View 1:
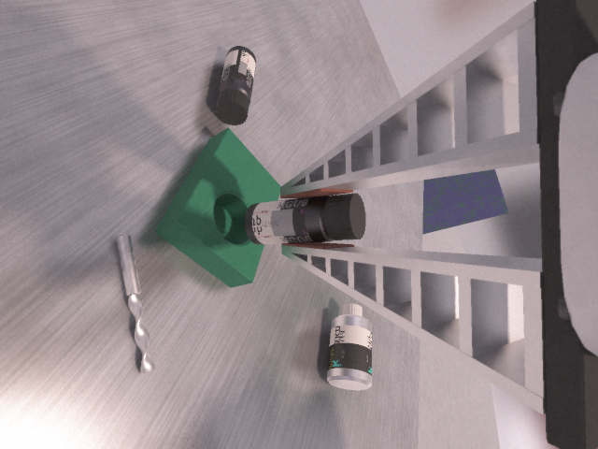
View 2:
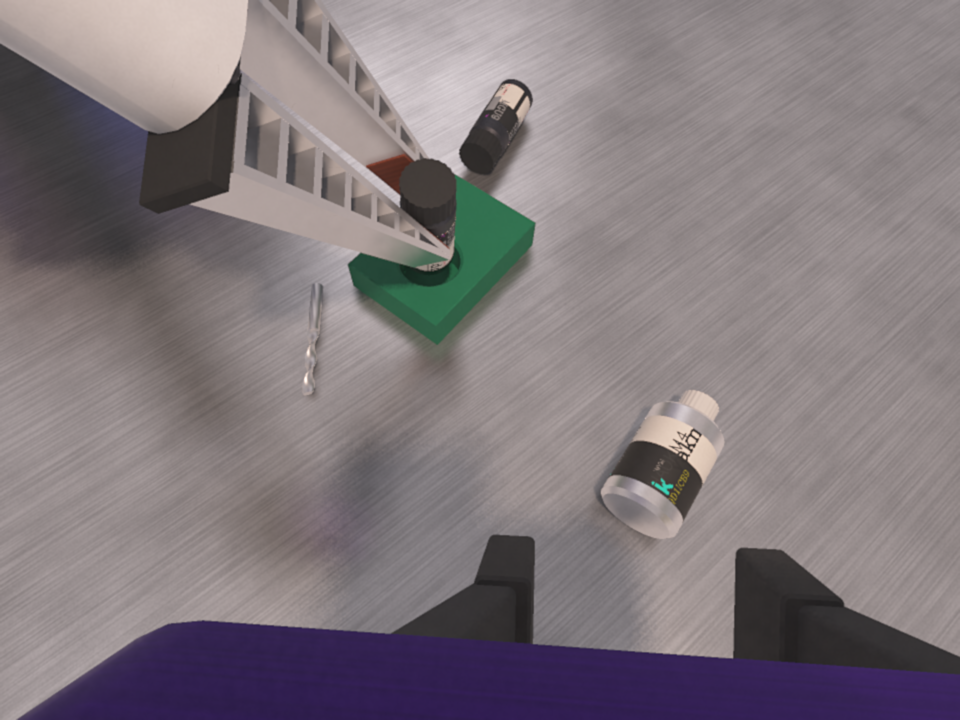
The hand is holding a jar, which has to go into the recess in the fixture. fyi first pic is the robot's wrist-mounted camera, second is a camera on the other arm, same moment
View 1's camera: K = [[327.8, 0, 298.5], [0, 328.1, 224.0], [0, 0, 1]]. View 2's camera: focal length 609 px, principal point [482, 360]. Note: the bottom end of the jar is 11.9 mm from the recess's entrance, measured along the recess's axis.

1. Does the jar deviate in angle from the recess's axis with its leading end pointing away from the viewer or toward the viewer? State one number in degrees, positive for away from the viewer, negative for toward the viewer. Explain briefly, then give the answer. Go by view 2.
If it were straight, the jar would be seen about 38° from end-on
It's seen about 26° from end-on
Its rear end leans 38 - 26 = 12° toward the viewer, so its leading end points away from the viewer
Final answer: 12

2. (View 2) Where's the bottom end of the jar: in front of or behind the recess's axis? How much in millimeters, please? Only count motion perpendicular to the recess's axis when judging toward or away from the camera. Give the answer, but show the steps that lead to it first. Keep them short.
View 2: leading end at [428, 254], recess at [429, 259]
View 1: leading end at [254, 224], recess at [236, 217]
Let g be the gap along the axis, d the offset away from view 2's camera, and s the offset to the right in view 2
s ≈ -0.2 mm
In view 2 it looks 1.9 mm out along the axis: 0.61 g + 0.79 d = 1.9
In view 1 it looks 6.7 mm across the axis (down is positive): -0.98 d + 0.18 s = 6.7
Solving: g = 12.0 mm, d = -6.9 mm
Final answer: In front, 6.9 mm

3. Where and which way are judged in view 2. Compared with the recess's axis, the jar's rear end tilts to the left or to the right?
Right
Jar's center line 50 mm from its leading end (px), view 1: [341, 217]
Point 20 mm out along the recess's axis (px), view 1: [262, 207]
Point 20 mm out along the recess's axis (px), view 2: [427, 231]
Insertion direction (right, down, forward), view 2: [-0.02, 0.47, 0.88]
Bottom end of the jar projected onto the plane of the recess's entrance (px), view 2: [430, 270]
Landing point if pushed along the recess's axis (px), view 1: [238, 229]
